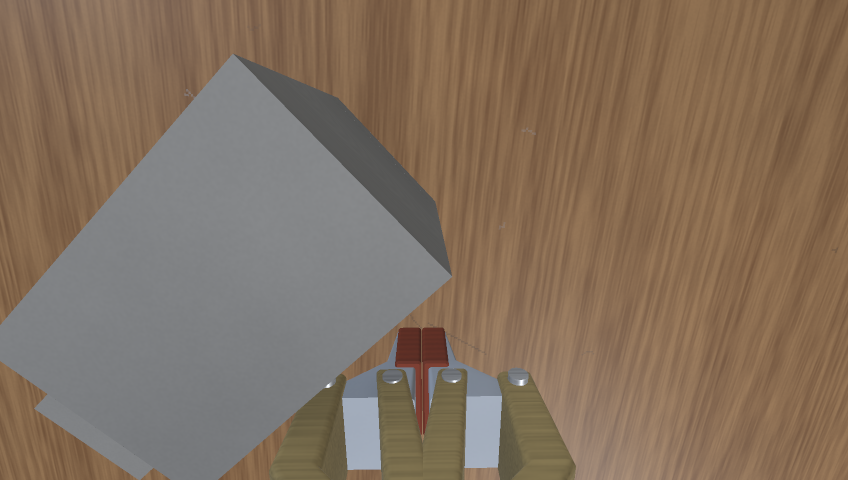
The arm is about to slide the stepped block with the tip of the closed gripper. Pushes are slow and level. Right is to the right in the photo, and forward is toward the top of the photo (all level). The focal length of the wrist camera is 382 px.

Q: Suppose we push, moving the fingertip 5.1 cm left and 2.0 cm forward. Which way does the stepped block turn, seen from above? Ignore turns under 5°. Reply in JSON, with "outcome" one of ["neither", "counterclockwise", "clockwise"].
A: {"outcome": "clockwise"}
